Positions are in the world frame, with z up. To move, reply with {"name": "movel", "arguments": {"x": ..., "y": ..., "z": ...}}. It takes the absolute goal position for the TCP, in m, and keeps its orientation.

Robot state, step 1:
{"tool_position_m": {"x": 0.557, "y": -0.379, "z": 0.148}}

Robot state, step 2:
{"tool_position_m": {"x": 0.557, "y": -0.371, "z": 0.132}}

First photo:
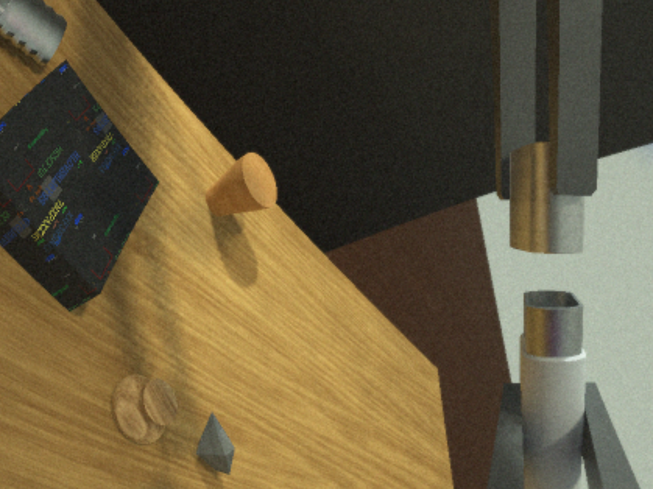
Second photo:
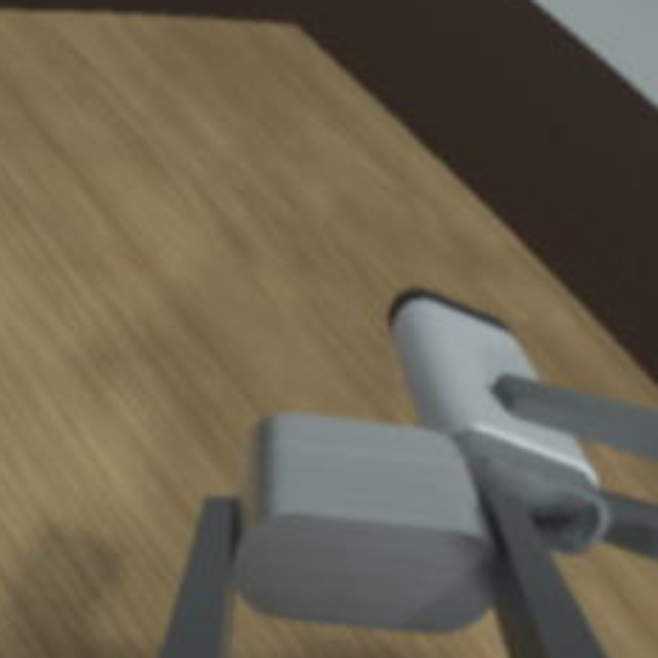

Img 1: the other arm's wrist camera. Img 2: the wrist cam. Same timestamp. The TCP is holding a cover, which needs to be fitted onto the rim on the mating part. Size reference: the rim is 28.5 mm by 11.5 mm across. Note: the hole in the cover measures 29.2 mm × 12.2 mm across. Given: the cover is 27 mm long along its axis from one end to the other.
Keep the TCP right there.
{"name": "movel", "arguments": {"x": 0.557, "y": -0.371, "z": 0.132}}
